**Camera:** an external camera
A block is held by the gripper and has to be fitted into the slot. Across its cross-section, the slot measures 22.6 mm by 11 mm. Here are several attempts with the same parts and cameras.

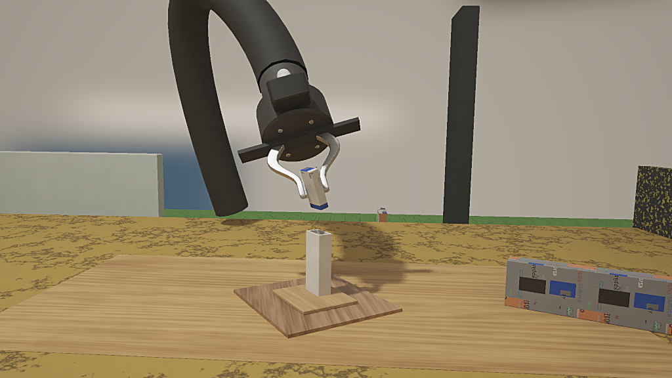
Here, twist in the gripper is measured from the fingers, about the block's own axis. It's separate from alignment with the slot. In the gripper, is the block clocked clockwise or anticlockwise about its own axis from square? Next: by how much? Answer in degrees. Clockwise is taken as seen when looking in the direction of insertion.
27 deg anticlockwise
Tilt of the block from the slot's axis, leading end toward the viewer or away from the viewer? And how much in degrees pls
10 deg away

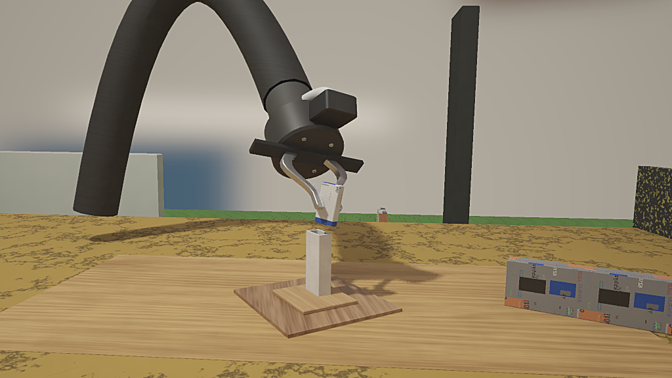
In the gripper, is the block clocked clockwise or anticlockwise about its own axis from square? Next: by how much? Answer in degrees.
26 deg anticlockwise
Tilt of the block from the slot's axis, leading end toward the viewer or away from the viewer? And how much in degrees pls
2 deg toward

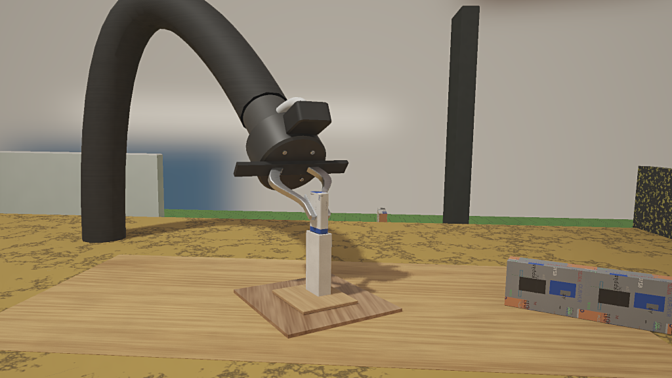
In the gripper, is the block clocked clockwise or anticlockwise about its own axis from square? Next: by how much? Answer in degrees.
0 deg
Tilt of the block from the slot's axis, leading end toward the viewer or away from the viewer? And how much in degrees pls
0 deg

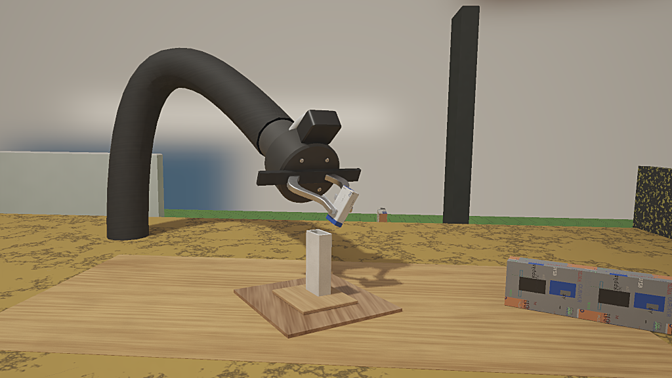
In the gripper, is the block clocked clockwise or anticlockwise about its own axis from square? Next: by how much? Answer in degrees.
4 deg clockwise
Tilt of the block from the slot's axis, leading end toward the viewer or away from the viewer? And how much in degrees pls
1 deg toward

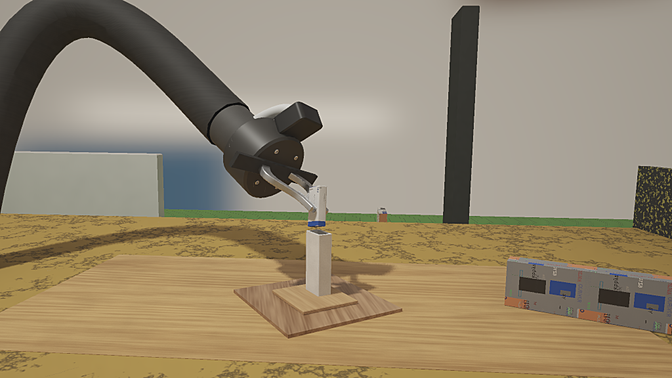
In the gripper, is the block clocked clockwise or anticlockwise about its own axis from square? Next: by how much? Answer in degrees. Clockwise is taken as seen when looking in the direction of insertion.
26 deg clockwise
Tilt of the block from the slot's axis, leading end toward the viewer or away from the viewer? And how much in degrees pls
15 deg toward

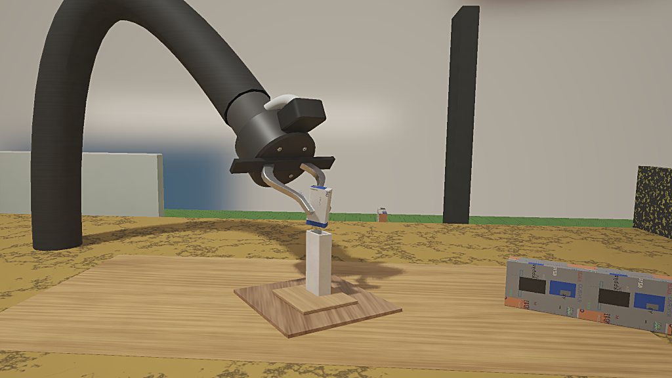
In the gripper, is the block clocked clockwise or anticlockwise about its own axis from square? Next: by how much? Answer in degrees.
30 deg anticlockwise
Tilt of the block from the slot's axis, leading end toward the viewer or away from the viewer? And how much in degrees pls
7 deg away
